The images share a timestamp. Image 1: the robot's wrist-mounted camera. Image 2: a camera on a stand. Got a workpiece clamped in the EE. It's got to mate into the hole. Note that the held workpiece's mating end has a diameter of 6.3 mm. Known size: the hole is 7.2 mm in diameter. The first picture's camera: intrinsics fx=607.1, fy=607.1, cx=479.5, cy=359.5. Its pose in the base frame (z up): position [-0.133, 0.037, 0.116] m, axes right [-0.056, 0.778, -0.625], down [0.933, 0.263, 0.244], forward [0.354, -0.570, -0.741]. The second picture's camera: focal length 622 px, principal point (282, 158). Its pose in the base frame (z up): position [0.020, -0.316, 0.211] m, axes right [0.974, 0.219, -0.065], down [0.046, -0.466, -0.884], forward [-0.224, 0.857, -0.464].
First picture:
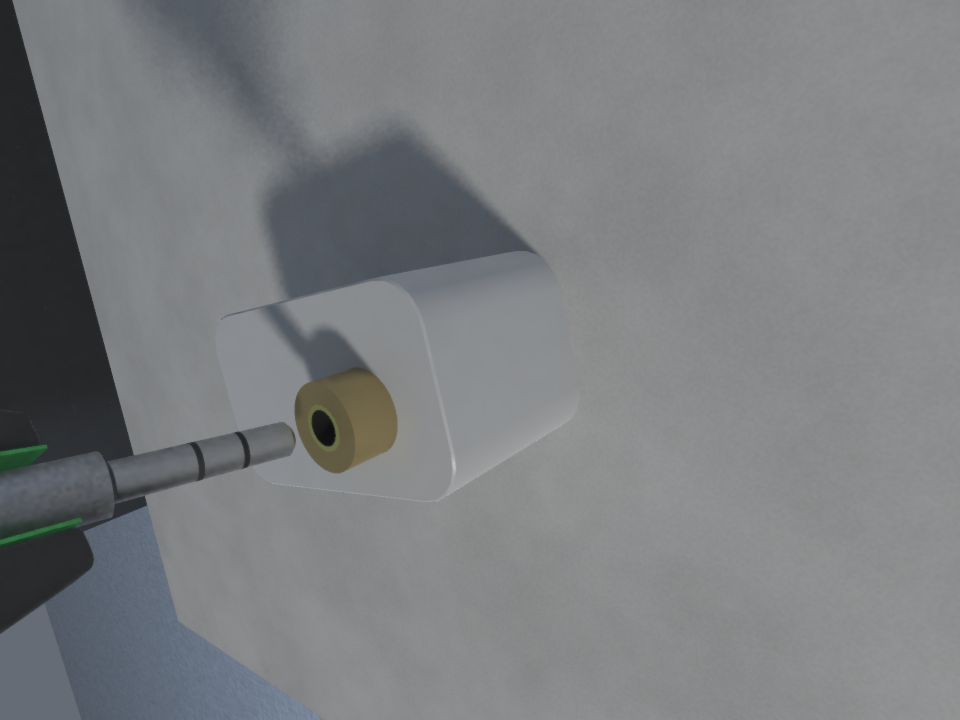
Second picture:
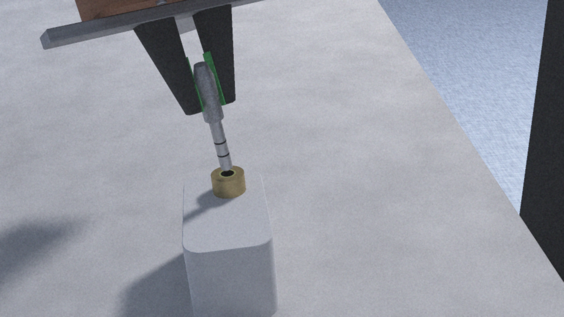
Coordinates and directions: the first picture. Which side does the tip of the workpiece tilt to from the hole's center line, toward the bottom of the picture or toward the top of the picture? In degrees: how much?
Down, 7°
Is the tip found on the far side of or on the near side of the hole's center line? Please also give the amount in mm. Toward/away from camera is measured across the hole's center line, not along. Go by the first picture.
Far side, 3.8 mm
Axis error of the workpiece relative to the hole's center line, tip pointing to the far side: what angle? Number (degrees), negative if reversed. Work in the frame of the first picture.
-2
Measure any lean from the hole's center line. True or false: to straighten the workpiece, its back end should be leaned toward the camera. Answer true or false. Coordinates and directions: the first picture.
true
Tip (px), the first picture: (289, 437)
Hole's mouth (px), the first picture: (323, 428)
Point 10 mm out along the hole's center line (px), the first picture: (275, 447)
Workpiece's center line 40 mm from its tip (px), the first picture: (19, 505)
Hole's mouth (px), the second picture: (227, 173)
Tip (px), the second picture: (227, 168)
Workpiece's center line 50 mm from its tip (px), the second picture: (204, 81)
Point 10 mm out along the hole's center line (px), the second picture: (225, 156)
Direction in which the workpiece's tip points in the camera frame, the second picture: [0.17, 0.83, 0.52]
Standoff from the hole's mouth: 4.9 mm
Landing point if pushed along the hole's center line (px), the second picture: (228, 176)
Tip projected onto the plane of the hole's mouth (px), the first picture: (311, 429)
